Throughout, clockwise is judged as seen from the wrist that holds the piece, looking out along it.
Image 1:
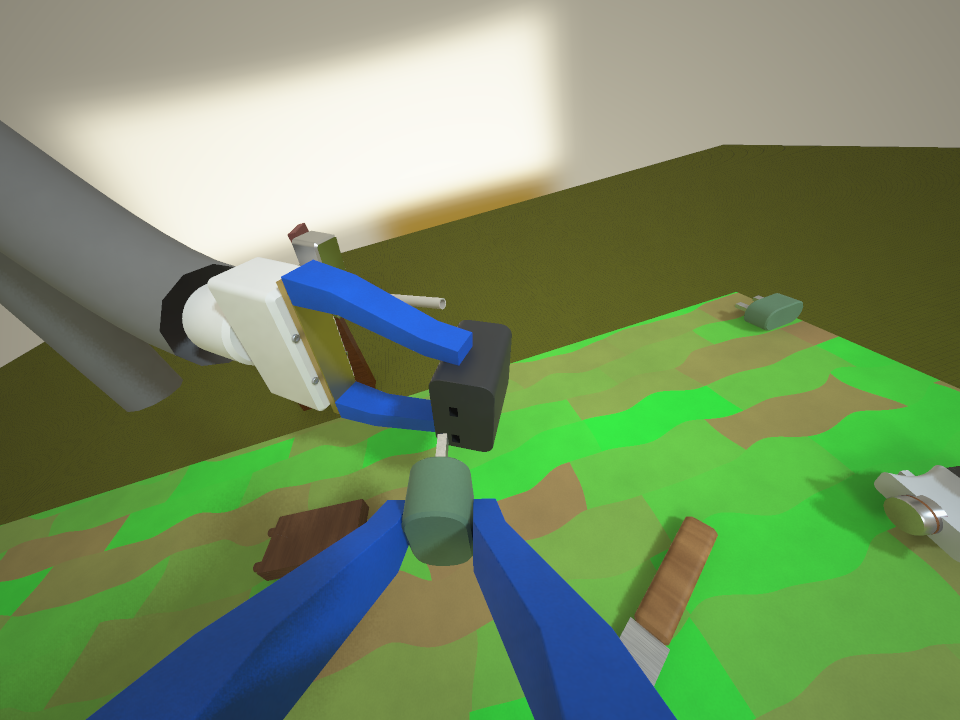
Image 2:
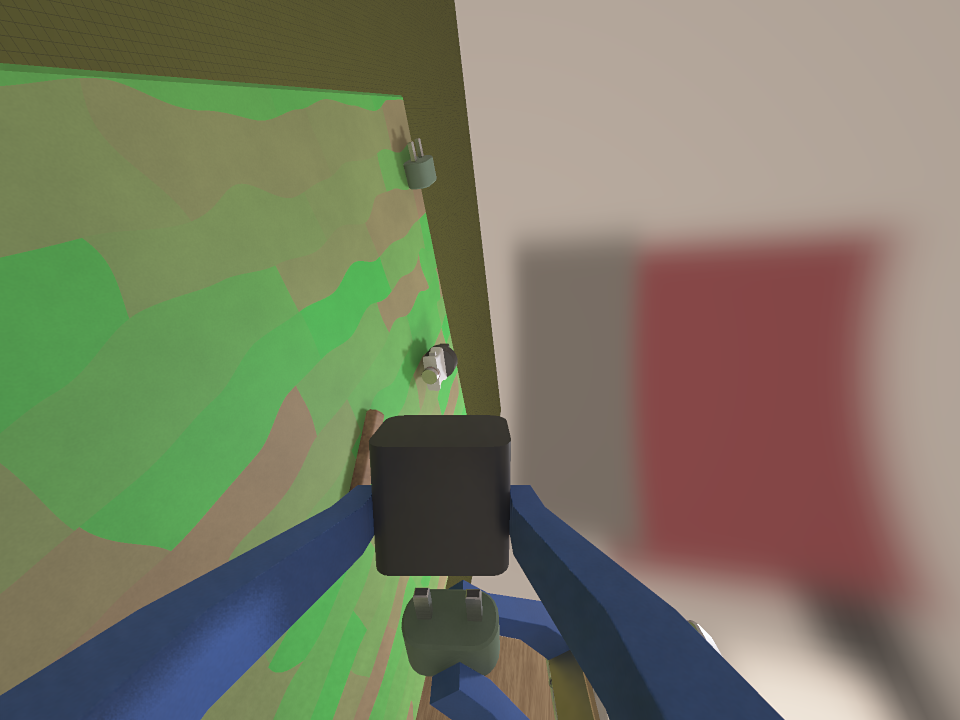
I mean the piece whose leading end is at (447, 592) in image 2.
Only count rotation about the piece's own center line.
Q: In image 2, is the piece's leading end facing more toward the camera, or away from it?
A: toward
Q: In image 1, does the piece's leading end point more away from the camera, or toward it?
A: away
